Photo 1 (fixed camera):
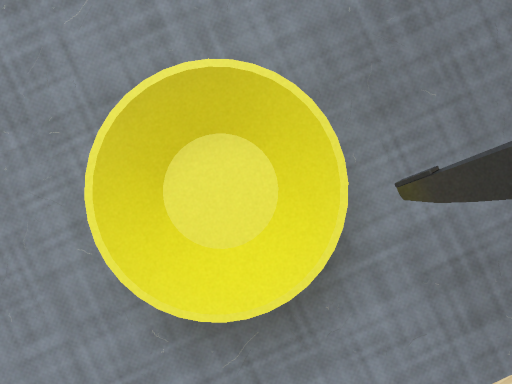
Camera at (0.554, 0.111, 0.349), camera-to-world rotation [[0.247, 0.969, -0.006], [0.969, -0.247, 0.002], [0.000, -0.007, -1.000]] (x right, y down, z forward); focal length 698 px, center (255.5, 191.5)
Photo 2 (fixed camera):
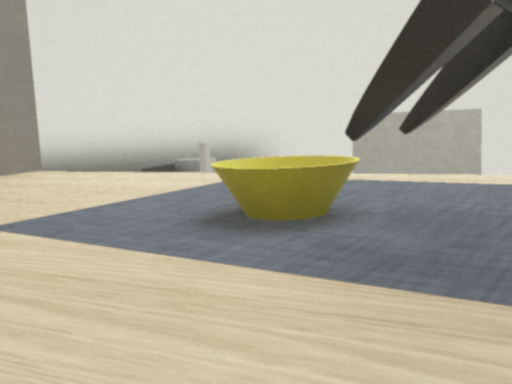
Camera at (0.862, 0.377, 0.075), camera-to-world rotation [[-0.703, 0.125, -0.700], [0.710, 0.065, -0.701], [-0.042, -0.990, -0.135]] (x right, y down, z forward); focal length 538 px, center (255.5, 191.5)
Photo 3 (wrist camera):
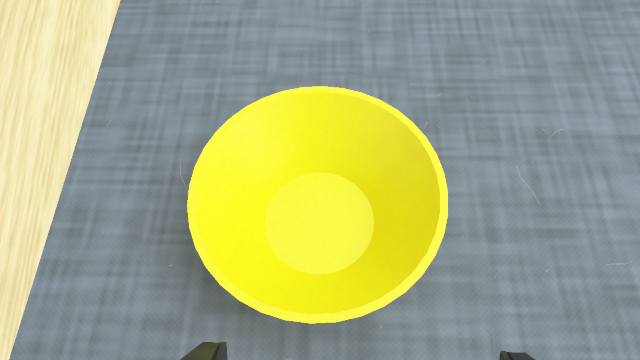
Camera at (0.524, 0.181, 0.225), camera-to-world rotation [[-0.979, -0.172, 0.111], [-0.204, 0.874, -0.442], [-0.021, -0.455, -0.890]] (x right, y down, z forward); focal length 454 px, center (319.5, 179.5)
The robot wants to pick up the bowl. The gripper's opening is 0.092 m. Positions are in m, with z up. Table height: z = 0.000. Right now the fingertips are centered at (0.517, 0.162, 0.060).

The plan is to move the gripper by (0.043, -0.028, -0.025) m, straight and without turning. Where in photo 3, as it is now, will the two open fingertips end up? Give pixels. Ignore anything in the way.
(162, 268) and (377, 274)

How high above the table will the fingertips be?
0.035 m

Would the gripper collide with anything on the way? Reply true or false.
true

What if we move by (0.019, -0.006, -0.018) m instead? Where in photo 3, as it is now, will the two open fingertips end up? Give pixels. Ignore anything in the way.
(195, 328) and (433, 336)

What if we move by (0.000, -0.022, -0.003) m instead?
(246, 290) and (497, 298)

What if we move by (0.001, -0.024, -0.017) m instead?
(250, 291) and (483, 298)

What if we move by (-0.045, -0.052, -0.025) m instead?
(374, 254) and (591, 260)

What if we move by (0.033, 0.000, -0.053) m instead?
(181, 348) and (384, 355)

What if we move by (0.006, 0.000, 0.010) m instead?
(204, 342) and (490, 352)
